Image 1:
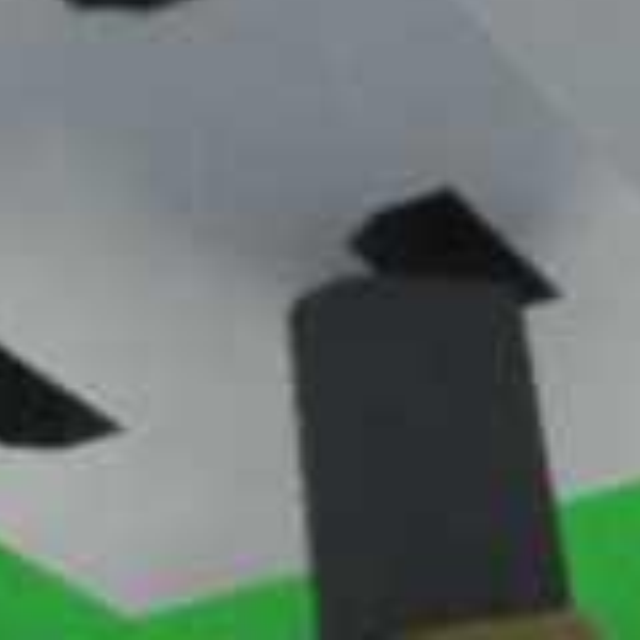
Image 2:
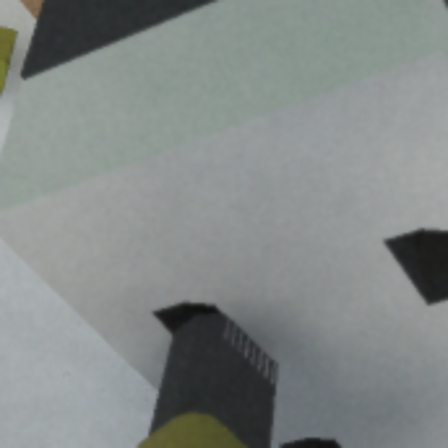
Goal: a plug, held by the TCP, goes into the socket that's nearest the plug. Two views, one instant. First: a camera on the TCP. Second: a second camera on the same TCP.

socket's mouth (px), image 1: (447, 262)
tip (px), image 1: (391, 295)
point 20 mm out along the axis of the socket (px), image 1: (457, 624)
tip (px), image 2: (231, 352)
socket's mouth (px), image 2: (205, 333)
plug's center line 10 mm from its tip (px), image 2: (221, 415)
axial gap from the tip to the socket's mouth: 2 mm
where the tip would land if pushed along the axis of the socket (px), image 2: (231, 336)
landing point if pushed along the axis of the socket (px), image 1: (391, 260)
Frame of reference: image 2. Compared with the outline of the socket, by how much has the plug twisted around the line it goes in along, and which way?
Anticlockwise, 18.0°.
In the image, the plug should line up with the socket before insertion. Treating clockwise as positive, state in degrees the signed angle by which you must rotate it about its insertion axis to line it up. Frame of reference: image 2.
+18.0°
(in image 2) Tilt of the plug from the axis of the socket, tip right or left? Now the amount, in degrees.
7.7° right
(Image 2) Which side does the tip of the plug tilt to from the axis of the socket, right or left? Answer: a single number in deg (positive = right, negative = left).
7.7
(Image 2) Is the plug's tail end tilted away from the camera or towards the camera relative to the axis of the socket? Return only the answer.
towards
